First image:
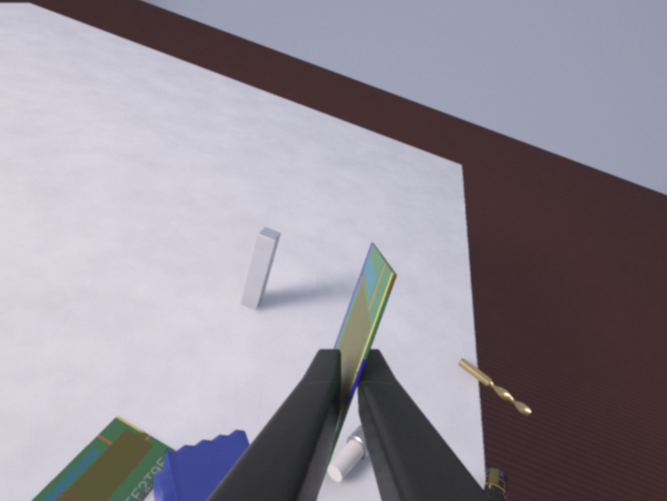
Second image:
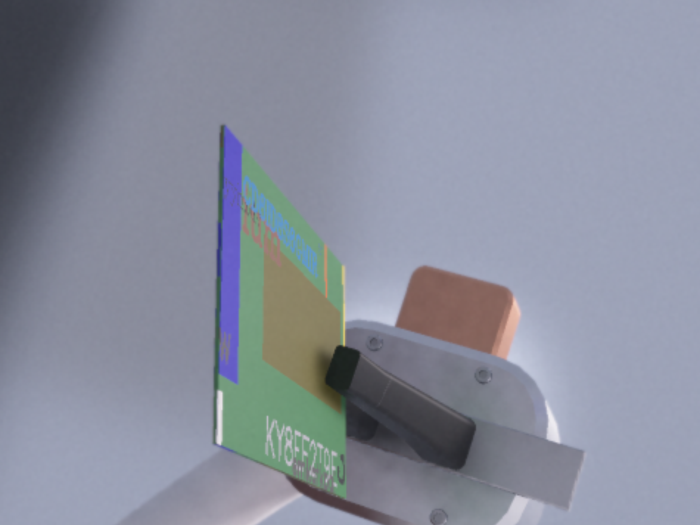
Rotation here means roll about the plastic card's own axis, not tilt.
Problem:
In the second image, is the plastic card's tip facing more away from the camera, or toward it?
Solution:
toward
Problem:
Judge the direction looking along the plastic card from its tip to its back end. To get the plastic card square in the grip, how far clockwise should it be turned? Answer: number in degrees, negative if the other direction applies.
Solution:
19.7
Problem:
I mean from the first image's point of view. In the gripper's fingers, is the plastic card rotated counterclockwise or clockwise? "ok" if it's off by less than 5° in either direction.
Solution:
clockwise
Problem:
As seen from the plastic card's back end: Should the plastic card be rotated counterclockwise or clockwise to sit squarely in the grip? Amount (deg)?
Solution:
counterclockwise, 19.7°
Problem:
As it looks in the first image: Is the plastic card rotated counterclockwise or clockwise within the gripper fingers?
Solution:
clockwise
